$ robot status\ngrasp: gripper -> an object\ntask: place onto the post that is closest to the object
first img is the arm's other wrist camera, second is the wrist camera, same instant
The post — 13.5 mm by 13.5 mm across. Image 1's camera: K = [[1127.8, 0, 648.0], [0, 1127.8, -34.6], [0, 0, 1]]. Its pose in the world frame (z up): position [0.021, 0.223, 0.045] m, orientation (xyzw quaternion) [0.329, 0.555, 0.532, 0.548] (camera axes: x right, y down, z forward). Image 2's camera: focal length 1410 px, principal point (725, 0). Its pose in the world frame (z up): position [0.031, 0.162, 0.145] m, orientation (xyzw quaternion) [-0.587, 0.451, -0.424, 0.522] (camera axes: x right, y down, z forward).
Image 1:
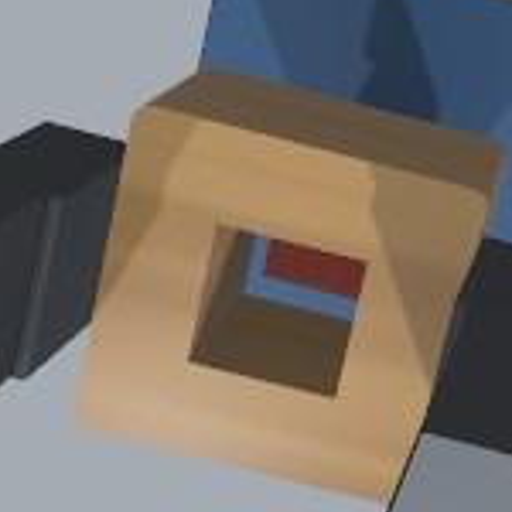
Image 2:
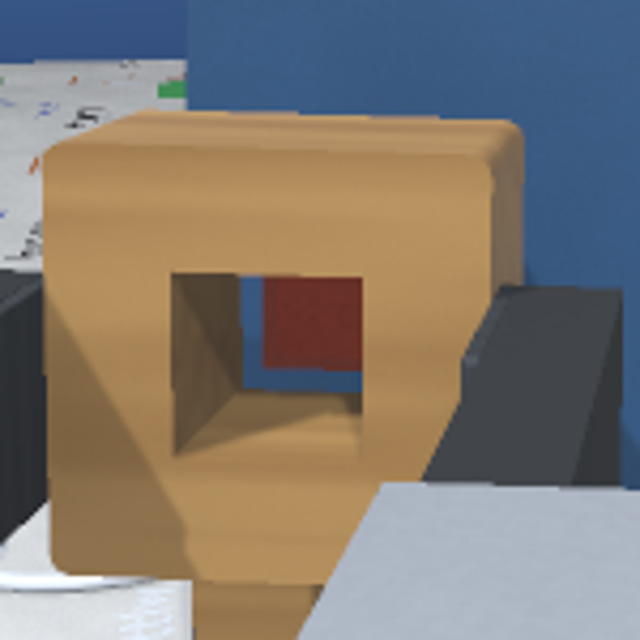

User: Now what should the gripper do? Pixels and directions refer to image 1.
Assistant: It's lined up and straight, so guide it straight on.
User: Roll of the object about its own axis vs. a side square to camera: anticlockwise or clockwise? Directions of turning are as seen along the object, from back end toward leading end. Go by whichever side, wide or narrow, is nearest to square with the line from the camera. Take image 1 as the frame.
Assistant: Anticlockwise
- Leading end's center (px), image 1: (322, 249)
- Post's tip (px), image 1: (326, 244)
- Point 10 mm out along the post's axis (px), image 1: (296, 283)
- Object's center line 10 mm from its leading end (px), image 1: (293, 289)
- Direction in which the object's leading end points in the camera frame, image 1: [0.02, -0.17, 0.99]
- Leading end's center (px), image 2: (326, 309)
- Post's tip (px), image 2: (330, 304)
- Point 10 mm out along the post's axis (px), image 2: (294, 342)
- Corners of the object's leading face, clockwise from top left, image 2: (128, 108), (525, 120), (520, 506), (133, 491)
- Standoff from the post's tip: 1.3 mm
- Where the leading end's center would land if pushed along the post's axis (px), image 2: (330, 304)
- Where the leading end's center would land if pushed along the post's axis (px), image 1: (326, 244)
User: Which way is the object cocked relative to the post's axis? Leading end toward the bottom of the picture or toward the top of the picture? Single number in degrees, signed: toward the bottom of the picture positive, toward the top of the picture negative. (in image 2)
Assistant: 0
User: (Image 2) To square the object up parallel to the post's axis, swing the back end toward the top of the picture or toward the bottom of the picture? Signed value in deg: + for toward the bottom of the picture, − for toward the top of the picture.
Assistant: 0
